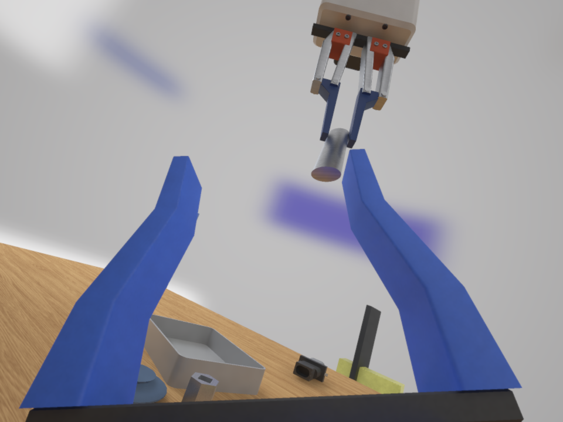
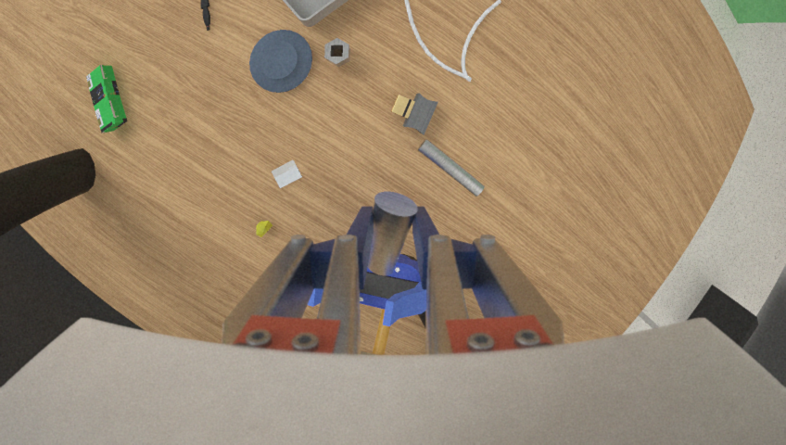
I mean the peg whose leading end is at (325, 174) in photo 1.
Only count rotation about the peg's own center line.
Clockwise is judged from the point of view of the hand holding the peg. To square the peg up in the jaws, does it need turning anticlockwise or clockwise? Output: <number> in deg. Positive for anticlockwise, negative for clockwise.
18

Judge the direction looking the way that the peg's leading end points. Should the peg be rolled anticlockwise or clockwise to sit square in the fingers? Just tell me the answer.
Anticlockwise

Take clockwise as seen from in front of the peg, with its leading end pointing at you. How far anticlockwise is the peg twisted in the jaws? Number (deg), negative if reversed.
18

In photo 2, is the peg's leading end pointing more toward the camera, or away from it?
Away

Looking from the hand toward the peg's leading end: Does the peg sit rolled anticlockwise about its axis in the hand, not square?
No
